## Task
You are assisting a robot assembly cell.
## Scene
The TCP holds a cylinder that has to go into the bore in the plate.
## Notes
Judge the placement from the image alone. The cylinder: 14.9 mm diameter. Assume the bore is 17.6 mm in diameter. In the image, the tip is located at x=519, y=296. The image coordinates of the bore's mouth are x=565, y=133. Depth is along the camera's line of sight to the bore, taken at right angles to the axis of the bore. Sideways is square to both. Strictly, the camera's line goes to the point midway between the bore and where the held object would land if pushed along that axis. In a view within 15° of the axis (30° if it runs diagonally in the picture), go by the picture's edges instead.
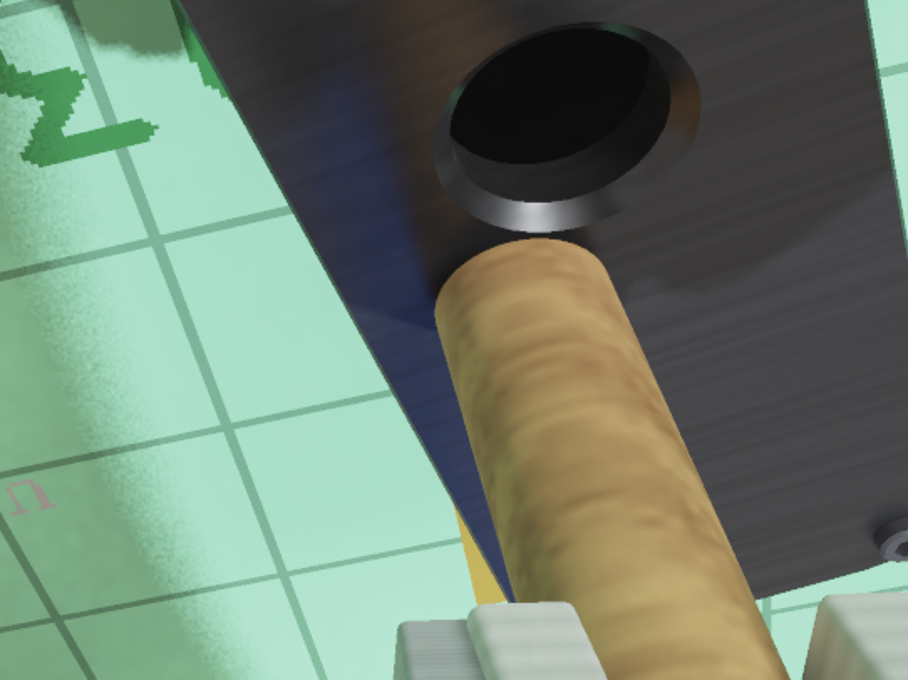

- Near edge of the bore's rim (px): x=535, y=51
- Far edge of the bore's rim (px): x=594, y=207
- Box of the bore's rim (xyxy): [454, 41, 678, 216]
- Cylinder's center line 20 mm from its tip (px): x=591, y=493
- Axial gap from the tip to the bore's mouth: 1 mm
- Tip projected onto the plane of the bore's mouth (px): x=515, y=286
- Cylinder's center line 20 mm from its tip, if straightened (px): x=591, y=493
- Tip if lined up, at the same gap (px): x=570, y=142
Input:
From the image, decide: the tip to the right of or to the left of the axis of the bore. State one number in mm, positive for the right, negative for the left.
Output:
-8
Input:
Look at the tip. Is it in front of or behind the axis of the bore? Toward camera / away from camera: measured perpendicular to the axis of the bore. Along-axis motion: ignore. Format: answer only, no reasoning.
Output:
Behind
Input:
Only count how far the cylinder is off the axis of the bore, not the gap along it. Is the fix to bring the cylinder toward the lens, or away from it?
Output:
Toward the lens, 15 mm.
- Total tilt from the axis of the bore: 0 degrees
